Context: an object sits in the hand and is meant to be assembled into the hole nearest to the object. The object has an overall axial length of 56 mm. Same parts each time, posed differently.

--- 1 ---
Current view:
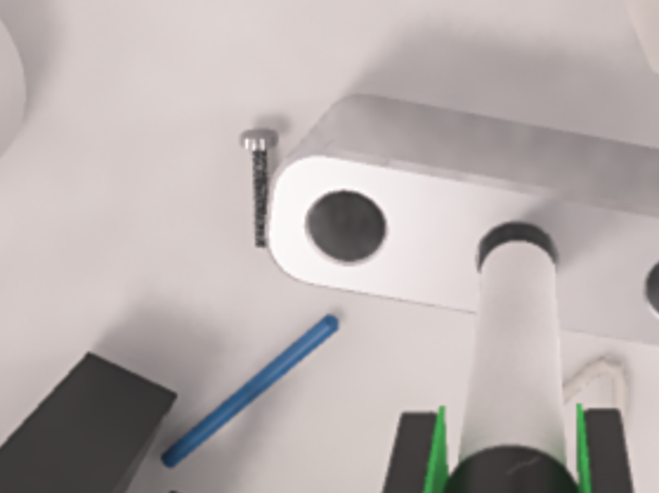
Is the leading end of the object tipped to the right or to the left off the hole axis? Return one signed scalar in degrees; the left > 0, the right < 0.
0
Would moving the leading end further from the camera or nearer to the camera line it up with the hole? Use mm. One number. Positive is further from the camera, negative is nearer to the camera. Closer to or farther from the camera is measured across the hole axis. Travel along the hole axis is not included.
-0.3
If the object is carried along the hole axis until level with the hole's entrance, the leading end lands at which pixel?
[518, 260]
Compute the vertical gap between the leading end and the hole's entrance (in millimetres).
3.8

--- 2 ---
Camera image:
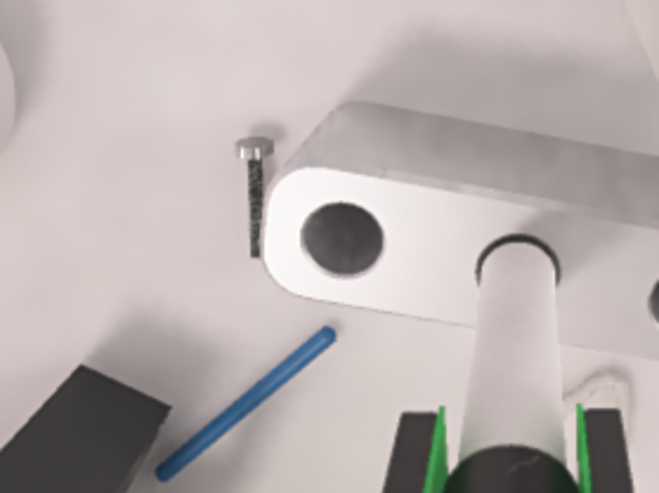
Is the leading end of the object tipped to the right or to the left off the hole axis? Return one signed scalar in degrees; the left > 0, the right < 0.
0
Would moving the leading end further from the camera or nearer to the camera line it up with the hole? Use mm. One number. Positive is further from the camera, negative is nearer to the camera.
0.0
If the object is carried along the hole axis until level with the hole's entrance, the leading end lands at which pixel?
[518, 272]
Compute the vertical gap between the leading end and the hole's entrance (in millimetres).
0.1

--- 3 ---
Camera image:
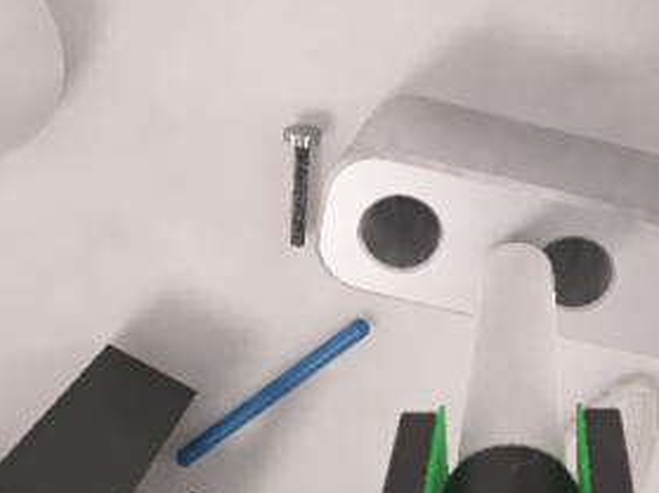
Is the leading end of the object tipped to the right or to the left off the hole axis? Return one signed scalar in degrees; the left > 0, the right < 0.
0
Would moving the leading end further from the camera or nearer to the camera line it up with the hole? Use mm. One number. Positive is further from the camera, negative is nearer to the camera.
+0.7
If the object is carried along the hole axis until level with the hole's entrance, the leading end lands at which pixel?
[516, 272]
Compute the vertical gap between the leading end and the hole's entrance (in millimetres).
0.2

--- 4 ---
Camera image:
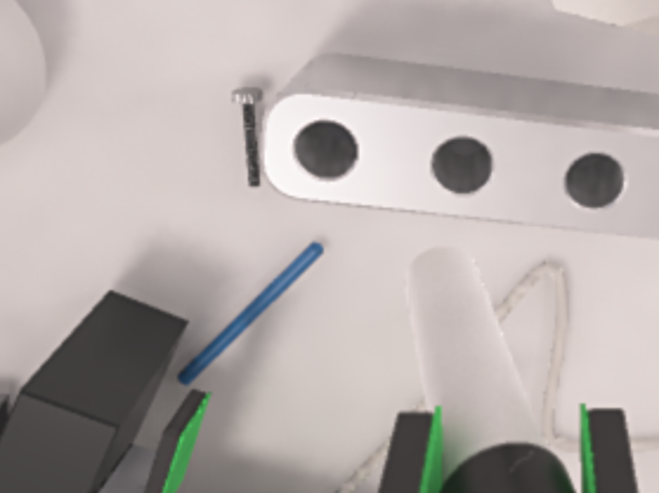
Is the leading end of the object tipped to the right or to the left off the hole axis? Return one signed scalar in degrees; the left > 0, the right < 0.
+11
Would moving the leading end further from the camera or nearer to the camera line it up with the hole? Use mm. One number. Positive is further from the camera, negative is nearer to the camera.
-2.9
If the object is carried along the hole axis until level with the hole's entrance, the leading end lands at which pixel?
[450, 179]
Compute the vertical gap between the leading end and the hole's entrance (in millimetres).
41.6

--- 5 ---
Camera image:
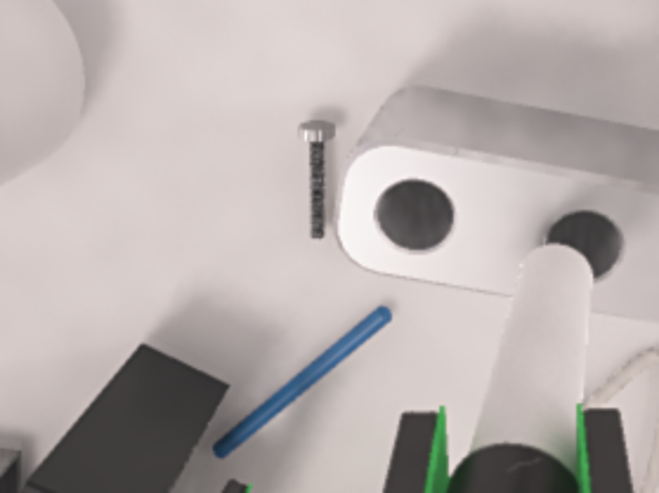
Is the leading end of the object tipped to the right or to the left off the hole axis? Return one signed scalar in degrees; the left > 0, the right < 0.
-7
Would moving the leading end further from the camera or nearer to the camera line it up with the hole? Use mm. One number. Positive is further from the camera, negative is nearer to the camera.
-1.4
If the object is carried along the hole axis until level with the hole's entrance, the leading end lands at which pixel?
[555, 258]
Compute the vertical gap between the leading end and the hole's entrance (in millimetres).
5.8

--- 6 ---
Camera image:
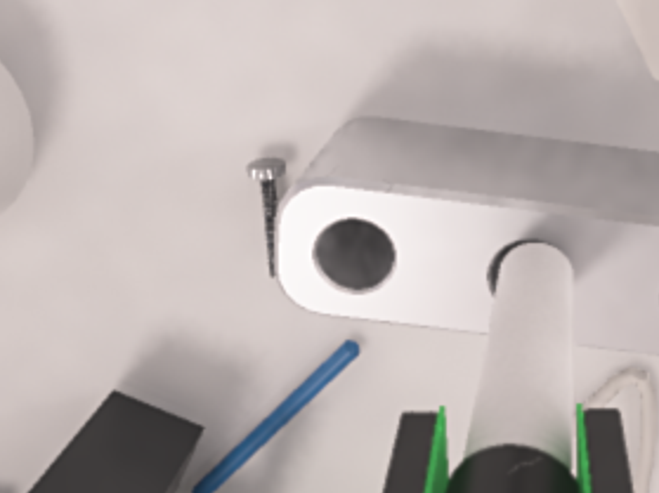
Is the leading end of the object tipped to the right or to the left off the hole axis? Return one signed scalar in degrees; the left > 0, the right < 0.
-3
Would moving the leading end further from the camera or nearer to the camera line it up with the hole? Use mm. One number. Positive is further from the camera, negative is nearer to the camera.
+1.3
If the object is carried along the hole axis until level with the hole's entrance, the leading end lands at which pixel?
[536, 270]
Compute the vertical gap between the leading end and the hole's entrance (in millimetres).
0.8

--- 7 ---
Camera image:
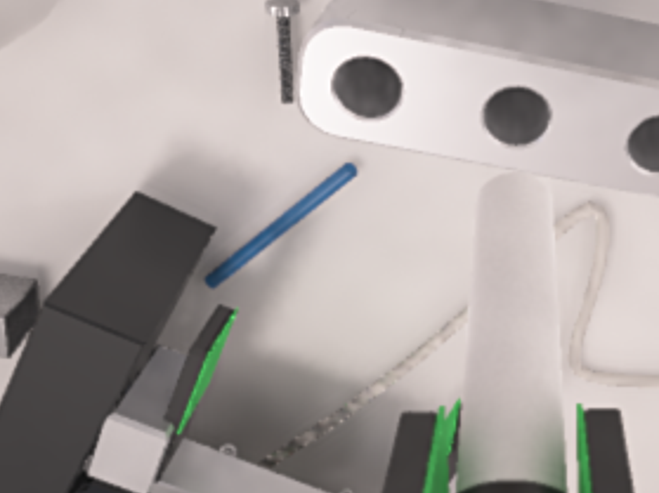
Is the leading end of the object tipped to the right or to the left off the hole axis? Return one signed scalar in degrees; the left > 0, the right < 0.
+1
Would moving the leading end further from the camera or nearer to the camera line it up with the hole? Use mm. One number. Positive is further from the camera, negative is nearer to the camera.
+2.3
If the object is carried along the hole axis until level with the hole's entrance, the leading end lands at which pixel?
[517, 107]
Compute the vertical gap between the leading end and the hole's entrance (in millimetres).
30.6

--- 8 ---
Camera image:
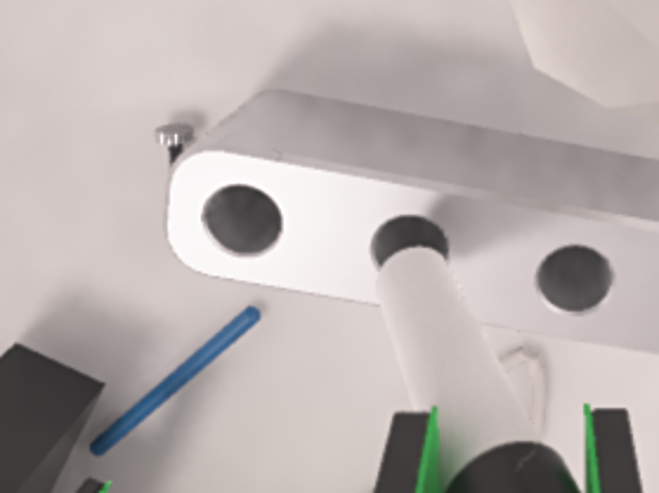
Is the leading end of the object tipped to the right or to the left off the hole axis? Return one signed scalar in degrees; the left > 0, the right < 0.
+19
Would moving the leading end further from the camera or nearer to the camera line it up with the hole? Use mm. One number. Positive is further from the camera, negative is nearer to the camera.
+0.6
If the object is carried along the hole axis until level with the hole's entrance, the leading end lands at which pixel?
[420, 250]
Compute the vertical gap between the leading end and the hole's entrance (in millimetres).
9.2
